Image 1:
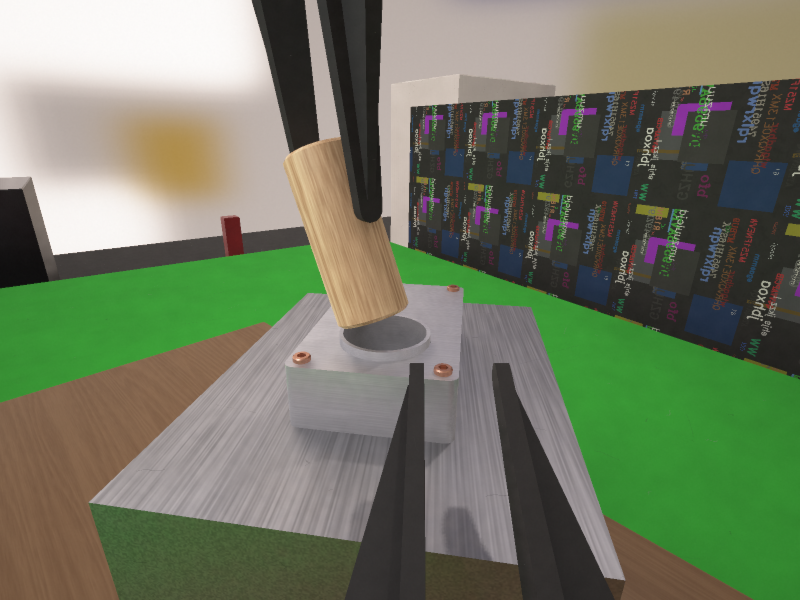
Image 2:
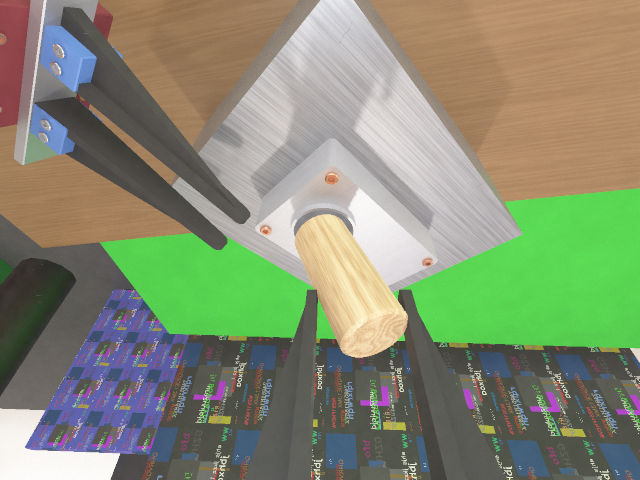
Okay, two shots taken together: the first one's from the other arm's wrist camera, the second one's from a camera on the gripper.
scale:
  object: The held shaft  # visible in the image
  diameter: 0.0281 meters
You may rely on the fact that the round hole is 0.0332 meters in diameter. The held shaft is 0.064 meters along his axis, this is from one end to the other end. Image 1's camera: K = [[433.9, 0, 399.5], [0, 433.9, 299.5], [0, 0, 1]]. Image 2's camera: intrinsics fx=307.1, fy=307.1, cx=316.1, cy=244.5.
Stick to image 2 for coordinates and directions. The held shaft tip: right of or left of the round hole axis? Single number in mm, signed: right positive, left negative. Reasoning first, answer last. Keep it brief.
Tip at [319, 235], round hole at [323, 232]
Gap along the axis ≈ 8.4 mm
Pushed straight in, it lands at [320, 224]
Its miss has a component of 3.5 px left
Scale that way ≈ 1.83 px/mm
Offset = 3.5 / 1.83 = 1.9 mm
=> -1.9
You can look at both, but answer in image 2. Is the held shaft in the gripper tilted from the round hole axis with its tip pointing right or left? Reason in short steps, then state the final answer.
Tip at [319, 235]
50 mm back along its center line: [360, 308]
If it were straight, that would be at [316, 323]
The difference has a component of 43.0 px right
At about 2.45 px/mm, that's 43.0 / 2.45 = 17.6 mm
Its rear end leans asin(17.6 / 50) = 21° that way, so its tip points left
=> Left
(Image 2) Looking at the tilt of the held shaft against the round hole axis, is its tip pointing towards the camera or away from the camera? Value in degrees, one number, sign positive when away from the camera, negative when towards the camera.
+8
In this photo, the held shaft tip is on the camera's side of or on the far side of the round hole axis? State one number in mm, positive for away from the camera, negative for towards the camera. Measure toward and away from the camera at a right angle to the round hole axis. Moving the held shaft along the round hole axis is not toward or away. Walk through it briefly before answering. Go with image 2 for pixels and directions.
Image 2: tip at [319, 235], round hole at [323, 232]
Image 1: tip at [374, 316], round hole at [385, 331]
Let g be the gap along the axis, d the offset away from image 2's camera, and s the offset to the right in image 2
s ≈ -1.9 mm
In image 2 it looks 1.7 mm out along the axis: 0.71 g + 0.7 d + 0.01 s = 1.7
In image 1 it looks -4.0 mm across the axis (right is positive): 0.83 d - 0.55 s = -4.0
Solving: g = 8.4 mm, d = -6.1 mm
=> -6.1
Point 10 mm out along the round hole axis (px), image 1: [385, 308]
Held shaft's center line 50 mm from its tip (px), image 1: [332, 188]
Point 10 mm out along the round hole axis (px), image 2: [323, 246]
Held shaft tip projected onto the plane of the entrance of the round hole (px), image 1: [374, 336]
